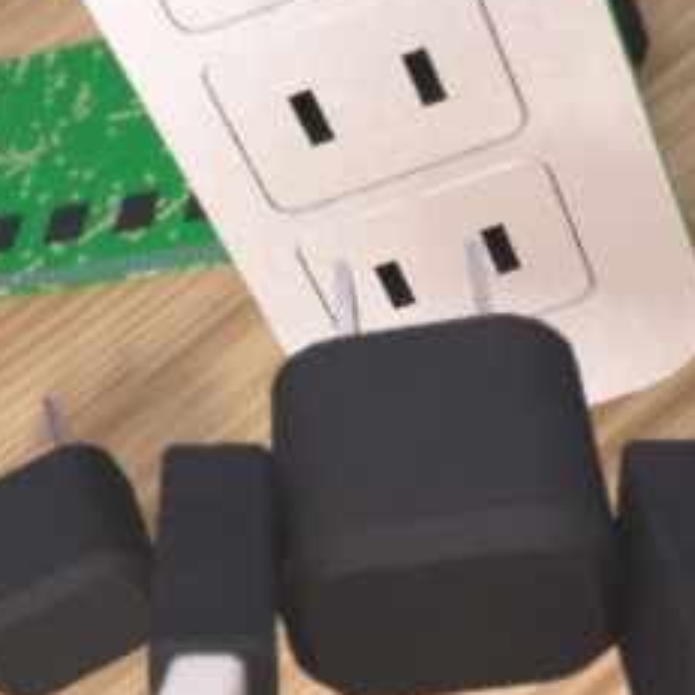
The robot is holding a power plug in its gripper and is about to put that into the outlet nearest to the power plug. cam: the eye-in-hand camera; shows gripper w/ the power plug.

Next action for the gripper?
Swing the power plug's back end 3° to the right and 3° further from the camera, pivoting on its tip. Twist it 11° anticlockwise, as seen from its back end. Move the power plug 0.7 mm to the left and 4.8 mm nearer to the camera. Then push it straight in.

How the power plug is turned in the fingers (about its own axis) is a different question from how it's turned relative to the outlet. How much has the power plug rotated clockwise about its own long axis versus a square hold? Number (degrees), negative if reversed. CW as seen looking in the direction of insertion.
-11

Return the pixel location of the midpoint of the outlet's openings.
(367, 98)

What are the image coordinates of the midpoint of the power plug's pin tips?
(410, 272)

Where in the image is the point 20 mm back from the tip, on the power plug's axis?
(429, 422)

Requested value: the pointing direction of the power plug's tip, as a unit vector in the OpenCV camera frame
[0.00, -0.55, 0.84]

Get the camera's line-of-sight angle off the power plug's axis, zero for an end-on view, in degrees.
41°

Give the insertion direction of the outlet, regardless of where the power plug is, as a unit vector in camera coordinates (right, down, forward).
[-0.06, -0.58, 0.81]

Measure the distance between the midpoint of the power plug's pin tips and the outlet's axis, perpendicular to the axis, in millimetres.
4.9 mm
